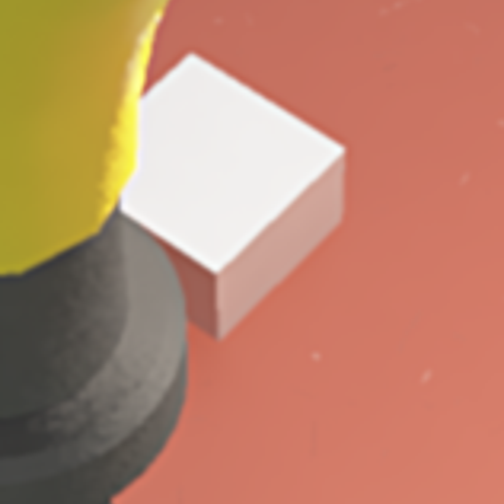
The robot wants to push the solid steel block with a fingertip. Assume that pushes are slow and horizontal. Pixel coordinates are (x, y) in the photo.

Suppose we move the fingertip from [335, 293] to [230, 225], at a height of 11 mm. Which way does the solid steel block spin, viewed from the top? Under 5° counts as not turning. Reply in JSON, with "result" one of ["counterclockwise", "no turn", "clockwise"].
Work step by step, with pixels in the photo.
In the photo, it goes mostly left.
The center of mass is at [204, 196]. Projected to the push's height, it's at [205, 208].
The push's line passes through the center of mass.
Pushing left, through the center of mass, slides it with almost no turn.
Answer: {"result": "no turn"}
